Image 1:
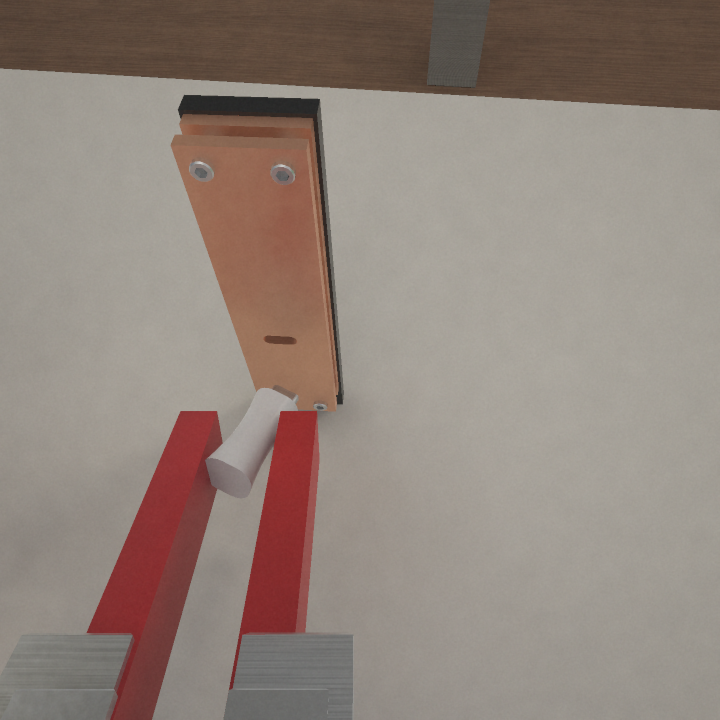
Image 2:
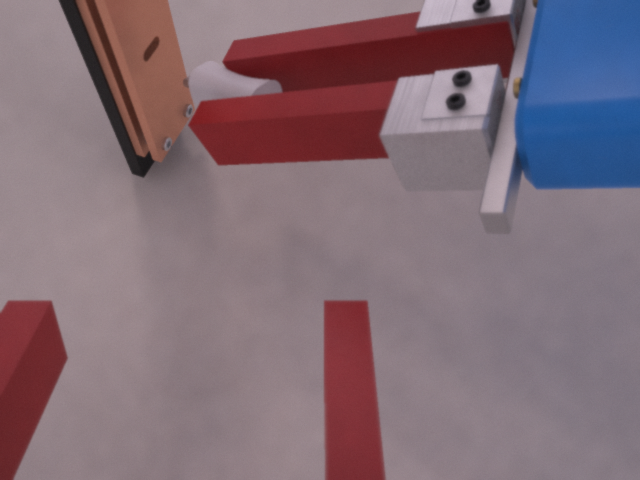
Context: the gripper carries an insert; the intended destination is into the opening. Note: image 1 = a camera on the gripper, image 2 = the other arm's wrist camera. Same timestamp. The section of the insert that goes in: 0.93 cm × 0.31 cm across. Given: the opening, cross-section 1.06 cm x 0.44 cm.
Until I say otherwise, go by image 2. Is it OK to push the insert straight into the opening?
Not yet. Tilt the insert's rear end 24 degrees away from the camera, pivoting on its leading end. Turn it 14 degrees counterclockwise, as seen from its rear end. Move the insert 5.6 mm up in the image and 10.3 mm towards the camera. Then slide it straight in.
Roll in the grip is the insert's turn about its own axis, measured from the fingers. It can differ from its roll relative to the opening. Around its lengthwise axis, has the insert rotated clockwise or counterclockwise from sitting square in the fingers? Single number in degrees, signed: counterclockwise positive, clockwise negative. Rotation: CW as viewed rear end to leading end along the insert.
-17
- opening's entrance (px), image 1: [280, 340]
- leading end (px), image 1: [286, 392]
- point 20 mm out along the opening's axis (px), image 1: [269, 395]
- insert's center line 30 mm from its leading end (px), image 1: [239, 460]
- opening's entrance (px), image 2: [151, 48]
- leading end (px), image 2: [192, 78]
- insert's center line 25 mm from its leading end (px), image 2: [241, 95]
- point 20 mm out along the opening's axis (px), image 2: [204, 64]
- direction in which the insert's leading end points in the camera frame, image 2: [-0.75, -0.35, 0.56]
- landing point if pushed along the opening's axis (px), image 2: [161, 69]
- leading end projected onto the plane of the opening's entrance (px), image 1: [291, 360]
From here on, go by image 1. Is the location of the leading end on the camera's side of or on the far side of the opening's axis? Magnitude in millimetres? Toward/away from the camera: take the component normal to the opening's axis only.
far side, 10.8 mm
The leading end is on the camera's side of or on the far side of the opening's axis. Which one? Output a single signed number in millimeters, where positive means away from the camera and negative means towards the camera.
10.8
